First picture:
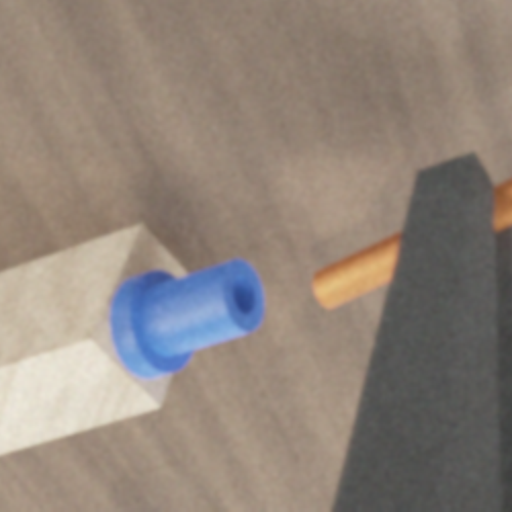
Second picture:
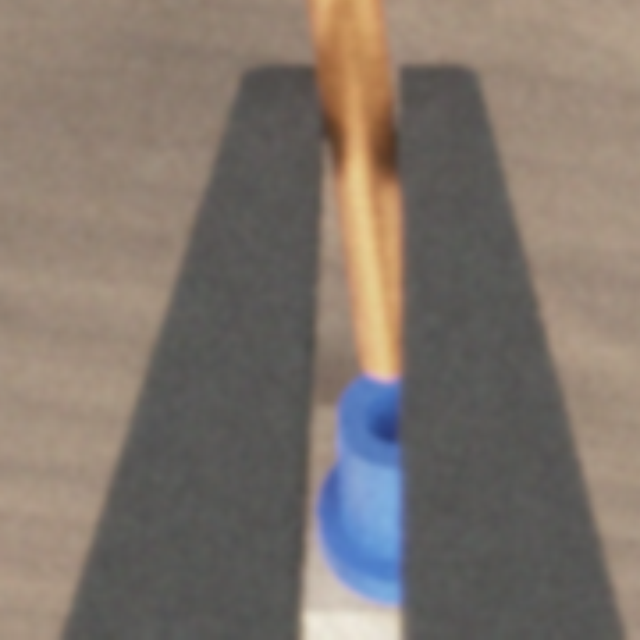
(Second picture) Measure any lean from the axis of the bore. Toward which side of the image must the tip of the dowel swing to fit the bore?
Left

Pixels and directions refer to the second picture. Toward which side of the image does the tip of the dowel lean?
Right

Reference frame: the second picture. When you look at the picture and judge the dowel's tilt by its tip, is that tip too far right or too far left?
The tip is too far right.

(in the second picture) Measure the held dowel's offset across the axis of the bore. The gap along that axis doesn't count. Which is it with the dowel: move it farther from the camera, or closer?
Move it farther from the camera, 3.5 mm.

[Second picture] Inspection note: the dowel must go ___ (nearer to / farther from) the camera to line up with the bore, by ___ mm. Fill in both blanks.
Farther from, 3.5 mm

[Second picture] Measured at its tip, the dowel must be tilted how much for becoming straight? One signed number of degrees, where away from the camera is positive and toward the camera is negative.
+5°

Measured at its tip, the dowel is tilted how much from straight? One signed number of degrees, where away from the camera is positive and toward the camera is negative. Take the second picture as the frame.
-5°
